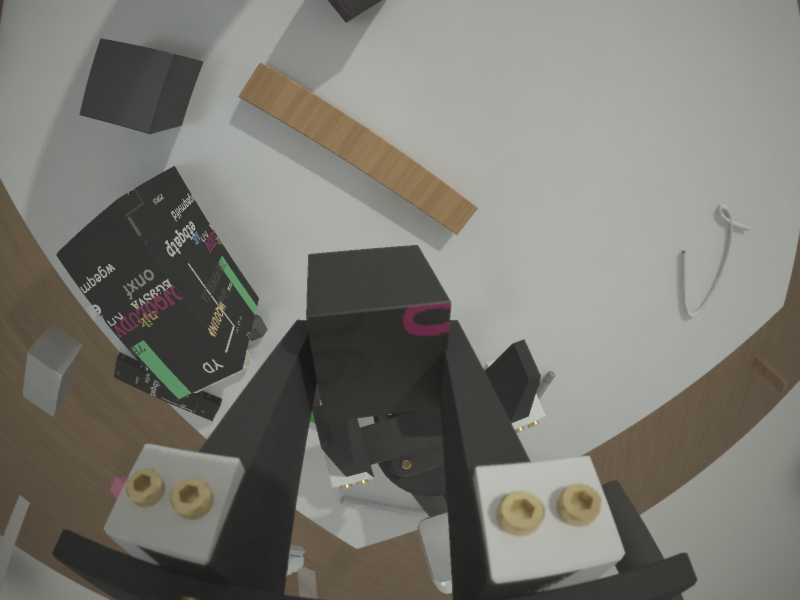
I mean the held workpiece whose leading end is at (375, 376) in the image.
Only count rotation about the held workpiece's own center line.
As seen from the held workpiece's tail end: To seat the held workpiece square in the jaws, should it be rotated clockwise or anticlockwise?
clockwise
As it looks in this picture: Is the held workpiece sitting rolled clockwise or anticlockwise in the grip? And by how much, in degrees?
anticlockwise, 11 degrees
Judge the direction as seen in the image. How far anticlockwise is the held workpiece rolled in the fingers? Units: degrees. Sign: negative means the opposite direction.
11
